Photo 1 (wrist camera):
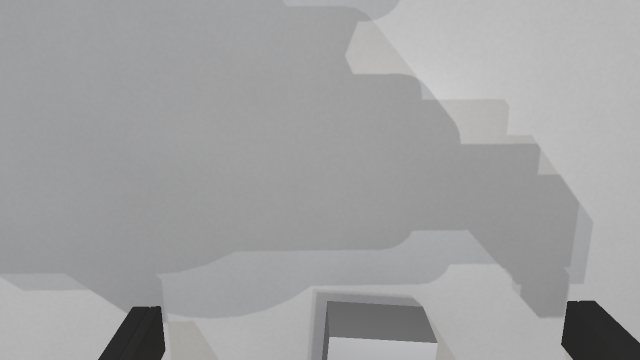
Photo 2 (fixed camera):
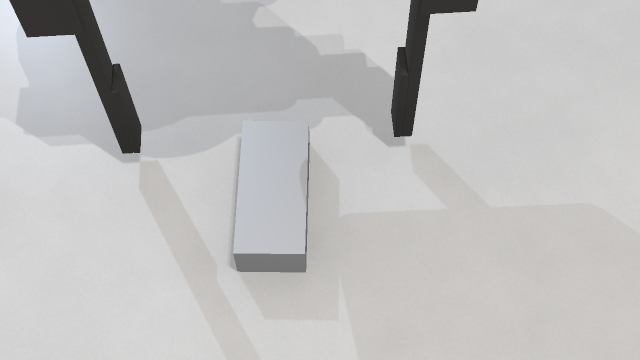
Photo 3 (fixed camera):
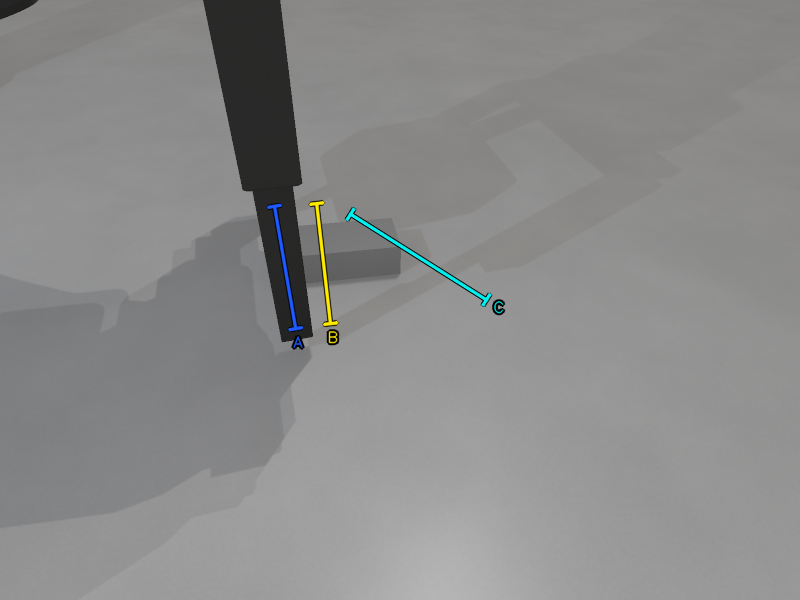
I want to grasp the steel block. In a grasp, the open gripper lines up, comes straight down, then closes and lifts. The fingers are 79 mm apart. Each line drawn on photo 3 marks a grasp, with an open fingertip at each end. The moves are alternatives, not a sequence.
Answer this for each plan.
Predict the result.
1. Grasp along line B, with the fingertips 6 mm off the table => It's held firmly, and lifts cleanly.
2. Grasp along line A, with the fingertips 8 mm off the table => It's held firmly, and lifts cleanly.
